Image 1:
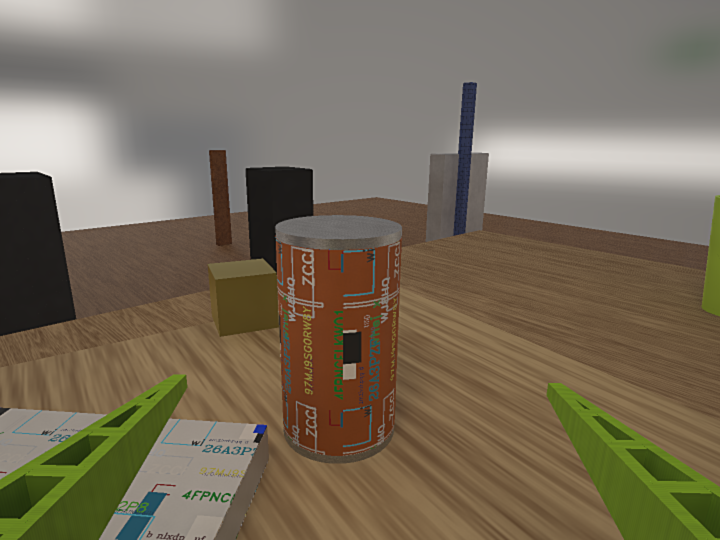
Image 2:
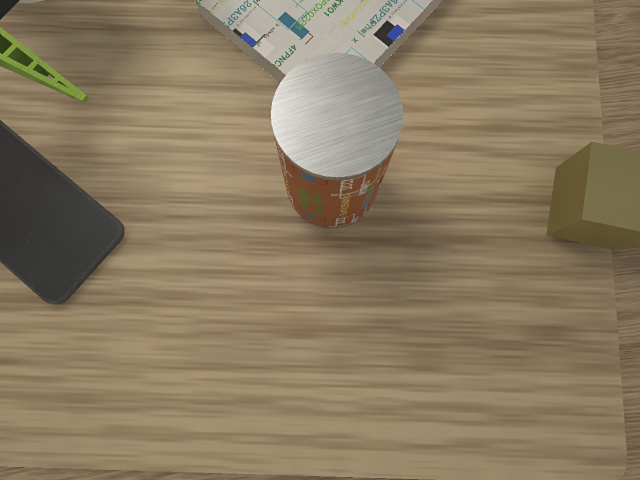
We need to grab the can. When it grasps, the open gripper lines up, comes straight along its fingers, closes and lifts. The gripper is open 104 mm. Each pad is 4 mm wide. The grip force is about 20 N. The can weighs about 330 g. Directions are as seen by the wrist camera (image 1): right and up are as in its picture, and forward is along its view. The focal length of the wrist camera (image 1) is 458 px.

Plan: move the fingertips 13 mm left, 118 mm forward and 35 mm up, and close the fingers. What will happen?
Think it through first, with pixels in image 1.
Open fingertips: [243, 265] and [433, 269]
Their height above the table: 98 mm
Way in: clear.
The fingers overlap it by 36 mm from their tips.
Width at the pads: 65 mm
Once gripped, the pads press on it head-on.
Weight: about 330 g
Center of mass: [339, 332]
The pads can hold that.
Answer: It's held firmly, and lifts cleanly.
